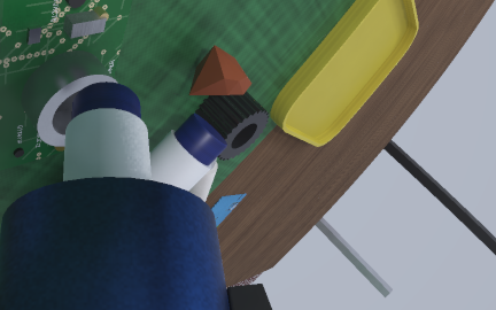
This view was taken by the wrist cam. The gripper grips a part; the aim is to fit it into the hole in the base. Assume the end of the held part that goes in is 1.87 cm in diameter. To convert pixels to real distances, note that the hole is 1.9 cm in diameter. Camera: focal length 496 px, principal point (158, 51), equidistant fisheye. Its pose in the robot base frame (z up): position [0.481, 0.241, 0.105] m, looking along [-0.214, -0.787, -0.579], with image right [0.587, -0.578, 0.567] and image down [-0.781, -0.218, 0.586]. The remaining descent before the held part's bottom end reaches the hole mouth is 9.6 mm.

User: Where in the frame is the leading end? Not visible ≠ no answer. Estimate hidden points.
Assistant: (106, 104)

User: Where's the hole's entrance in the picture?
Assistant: (80, 112)

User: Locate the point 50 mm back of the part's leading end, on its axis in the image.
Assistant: (110, 276)

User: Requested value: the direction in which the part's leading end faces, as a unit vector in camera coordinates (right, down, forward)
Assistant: [-0.08, -0.68, 0.73]

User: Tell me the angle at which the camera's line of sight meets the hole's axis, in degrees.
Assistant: 54°

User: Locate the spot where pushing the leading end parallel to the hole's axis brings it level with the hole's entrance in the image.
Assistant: (89, 82)

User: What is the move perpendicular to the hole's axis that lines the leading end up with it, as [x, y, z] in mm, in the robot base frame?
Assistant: [-10.7, -4.7, 0.0]

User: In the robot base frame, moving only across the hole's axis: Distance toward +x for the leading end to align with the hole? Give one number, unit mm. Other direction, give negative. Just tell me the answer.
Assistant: -11

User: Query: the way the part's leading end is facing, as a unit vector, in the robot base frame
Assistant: [0.32, -0.38, -0.87]

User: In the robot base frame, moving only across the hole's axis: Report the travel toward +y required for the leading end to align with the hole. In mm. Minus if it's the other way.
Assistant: -5

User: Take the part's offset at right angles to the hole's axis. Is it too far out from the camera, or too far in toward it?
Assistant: Too far in toward the camera, 9 mm.

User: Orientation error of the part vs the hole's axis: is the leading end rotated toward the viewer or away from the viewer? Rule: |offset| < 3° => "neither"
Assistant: away

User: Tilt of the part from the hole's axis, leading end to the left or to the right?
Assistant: right

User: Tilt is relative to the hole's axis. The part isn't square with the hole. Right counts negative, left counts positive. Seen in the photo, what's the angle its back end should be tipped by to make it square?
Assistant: -28°

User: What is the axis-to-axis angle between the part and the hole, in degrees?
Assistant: 30°

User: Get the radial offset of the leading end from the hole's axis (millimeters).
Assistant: 12 mm
